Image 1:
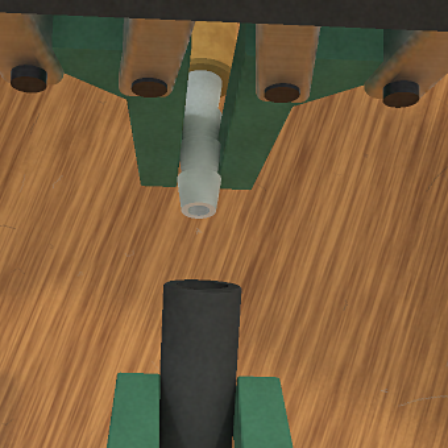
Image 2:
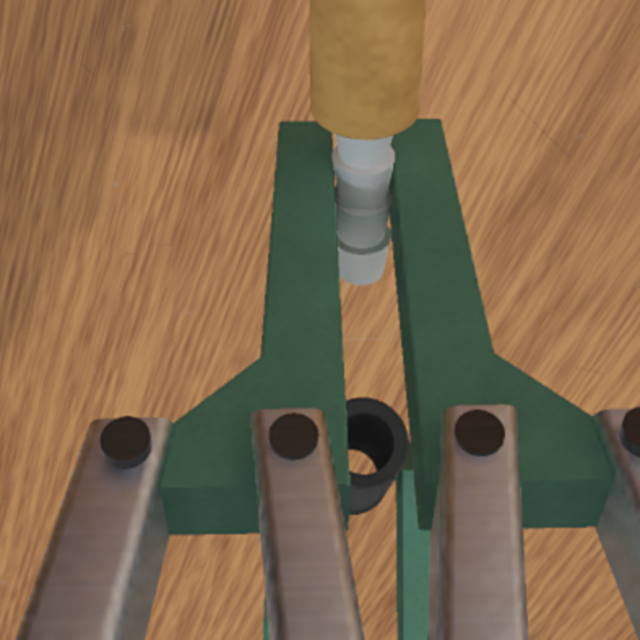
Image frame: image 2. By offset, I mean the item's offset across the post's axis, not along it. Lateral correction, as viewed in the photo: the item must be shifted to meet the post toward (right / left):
Left
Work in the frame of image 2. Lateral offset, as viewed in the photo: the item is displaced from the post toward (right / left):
Right
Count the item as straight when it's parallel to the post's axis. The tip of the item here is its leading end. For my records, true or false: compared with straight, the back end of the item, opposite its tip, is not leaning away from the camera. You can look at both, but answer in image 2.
False
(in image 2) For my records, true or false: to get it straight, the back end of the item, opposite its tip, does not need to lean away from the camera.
True
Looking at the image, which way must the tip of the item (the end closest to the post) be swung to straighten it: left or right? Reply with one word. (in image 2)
left
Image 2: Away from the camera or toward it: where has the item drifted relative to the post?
Toward it
